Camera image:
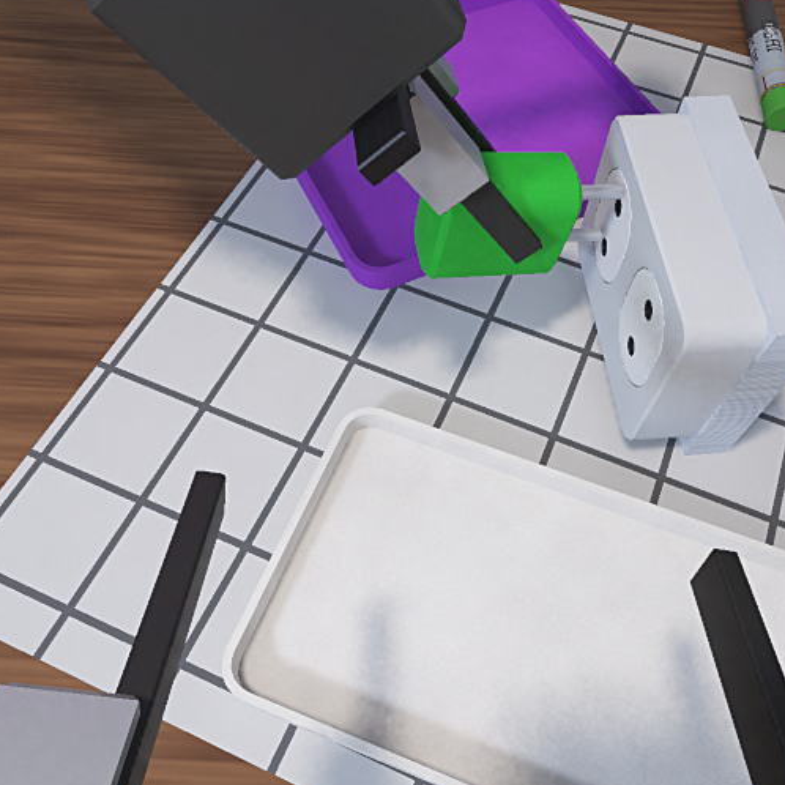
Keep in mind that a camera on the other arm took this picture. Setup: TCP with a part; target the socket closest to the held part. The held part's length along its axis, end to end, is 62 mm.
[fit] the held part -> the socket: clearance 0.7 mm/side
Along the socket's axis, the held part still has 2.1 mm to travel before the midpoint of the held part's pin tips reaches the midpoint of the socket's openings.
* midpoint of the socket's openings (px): (610, 227)
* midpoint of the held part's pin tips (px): (610, 213)
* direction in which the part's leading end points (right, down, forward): [0.96, -0.09, 0.26]
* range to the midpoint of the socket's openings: 26.2 cm
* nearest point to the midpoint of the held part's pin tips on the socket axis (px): (604, 228)
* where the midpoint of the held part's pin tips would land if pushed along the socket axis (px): (616, 213)

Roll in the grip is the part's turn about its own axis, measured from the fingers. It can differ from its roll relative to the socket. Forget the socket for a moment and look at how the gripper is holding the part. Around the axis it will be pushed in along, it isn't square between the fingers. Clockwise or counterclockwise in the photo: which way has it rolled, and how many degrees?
clockwise, 9 degrees

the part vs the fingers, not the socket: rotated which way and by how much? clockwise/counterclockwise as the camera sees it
clockwise, 9°

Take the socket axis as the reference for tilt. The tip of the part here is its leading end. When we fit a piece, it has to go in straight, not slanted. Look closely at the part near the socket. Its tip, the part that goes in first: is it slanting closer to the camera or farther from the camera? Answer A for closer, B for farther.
B

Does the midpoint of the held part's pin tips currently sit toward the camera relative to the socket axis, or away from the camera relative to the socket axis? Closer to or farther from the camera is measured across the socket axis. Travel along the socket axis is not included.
toward

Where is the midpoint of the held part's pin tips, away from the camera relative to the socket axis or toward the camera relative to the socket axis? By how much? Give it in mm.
toward, 6 mm

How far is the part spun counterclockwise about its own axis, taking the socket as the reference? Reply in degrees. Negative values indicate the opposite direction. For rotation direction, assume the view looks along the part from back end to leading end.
0
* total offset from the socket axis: 7 mm
